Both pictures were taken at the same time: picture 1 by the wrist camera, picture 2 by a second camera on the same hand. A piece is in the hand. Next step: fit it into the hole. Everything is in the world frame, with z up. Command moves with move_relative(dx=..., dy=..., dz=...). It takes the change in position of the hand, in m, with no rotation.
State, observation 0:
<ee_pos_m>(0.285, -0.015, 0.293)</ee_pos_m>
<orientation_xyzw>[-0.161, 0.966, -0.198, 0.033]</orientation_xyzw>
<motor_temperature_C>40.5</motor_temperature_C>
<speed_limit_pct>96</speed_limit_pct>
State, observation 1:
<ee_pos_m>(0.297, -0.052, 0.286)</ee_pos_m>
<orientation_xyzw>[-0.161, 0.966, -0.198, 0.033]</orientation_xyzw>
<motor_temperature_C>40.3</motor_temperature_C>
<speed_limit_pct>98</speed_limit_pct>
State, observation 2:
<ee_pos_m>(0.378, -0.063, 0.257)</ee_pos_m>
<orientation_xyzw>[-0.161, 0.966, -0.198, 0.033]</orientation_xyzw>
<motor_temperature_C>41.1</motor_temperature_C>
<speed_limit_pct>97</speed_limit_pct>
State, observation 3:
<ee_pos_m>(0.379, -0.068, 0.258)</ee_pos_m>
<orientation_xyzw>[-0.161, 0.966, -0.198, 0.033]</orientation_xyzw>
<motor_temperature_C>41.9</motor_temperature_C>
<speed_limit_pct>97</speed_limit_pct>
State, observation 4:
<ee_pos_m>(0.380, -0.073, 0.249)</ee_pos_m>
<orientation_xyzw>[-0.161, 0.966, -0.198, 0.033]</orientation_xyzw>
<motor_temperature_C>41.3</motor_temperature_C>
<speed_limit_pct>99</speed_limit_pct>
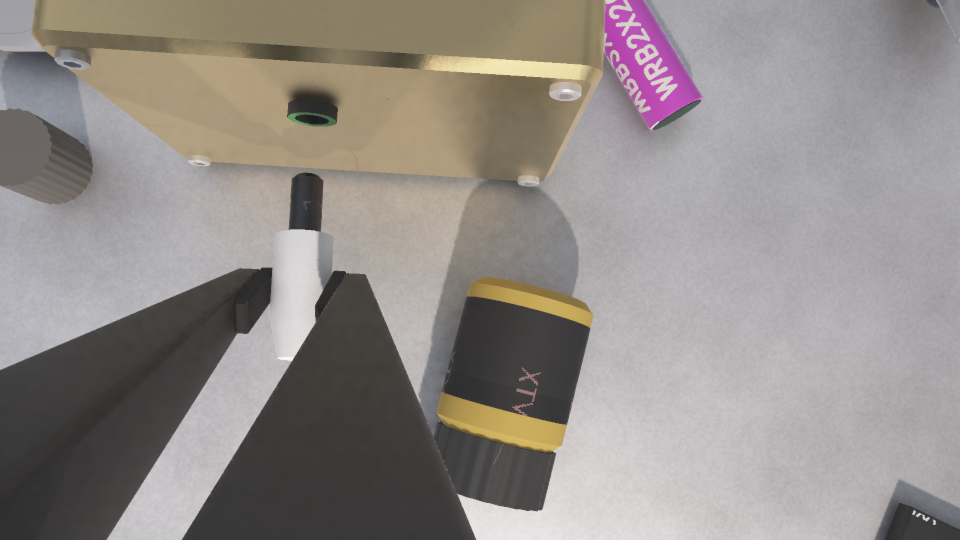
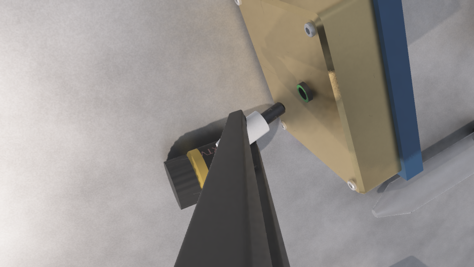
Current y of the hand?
-0.073
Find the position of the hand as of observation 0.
(0.285, -0.015, 0.293)
